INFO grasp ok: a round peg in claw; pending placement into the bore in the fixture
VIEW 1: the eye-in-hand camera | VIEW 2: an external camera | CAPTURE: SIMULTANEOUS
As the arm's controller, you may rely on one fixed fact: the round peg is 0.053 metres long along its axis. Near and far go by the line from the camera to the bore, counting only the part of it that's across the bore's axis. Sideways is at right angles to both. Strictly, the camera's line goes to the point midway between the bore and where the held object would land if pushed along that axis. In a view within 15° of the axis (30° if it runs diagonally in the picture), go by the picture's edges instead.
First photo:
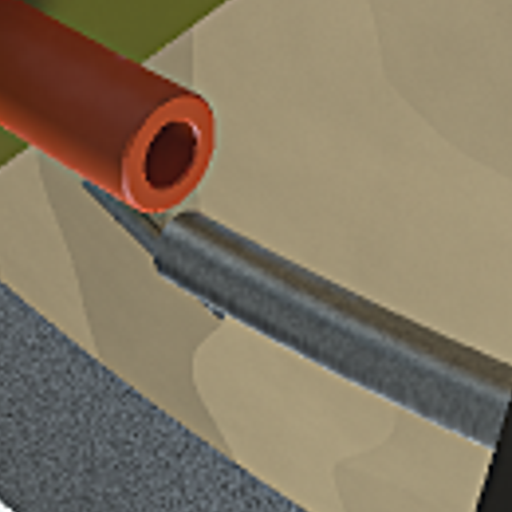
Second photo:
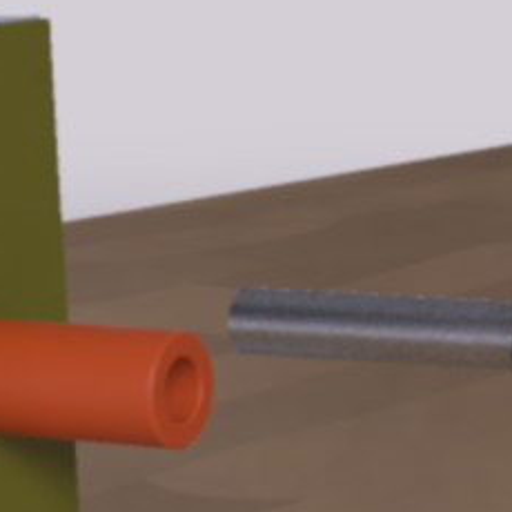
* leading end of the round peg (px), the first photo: (181, 244)
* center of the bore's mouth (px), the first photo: (172, 154)
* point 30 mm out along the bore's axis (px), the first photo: (414, 275)
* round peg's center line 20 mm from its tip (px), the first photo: (350, 336)
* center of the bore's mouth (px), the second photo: (183, 390)
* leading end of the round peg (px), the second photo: (245, 320)
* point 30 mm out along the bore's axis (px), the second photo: (414, 408)
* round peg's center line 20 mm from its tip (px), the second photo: (402, 330)
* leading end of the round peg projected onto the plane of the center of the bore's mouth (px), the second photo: (177, 316)
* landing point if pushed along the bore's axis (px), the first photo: (115, 205)
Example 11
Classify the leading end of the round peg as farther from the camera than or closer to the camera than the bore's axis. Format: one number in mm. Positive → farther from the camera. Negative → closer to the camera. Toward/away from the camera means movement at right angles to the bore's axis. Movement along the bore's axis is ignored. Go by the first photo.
-4
